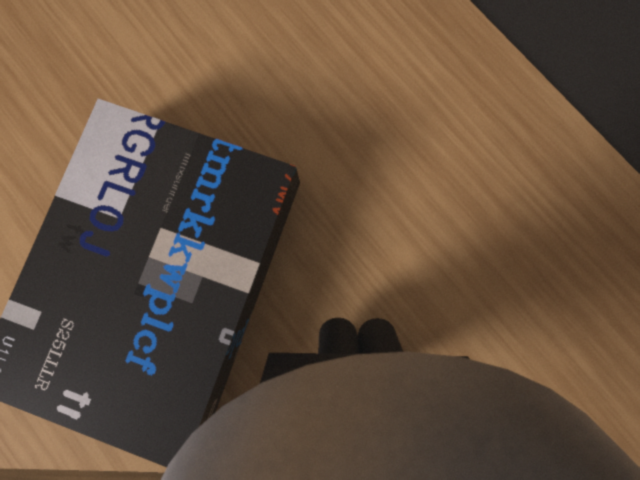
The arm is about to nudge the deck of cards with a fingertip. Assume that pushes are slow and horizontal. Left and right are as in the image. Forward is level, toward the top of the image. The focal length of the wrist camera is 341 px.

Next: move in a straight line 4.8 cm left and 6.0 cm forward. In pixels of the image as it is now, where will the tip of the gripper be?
[209, 157]

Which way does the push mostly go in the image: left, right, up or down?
up

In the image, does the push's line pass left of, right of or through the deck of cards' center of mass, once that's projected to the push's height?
Right of it

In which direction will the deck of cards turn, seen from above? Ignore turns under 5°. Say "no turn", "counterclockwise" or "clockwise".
counterclockwise

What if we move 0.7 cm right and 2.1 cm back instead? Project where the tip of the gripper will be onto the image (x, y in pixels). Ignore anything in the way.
[380, 416]
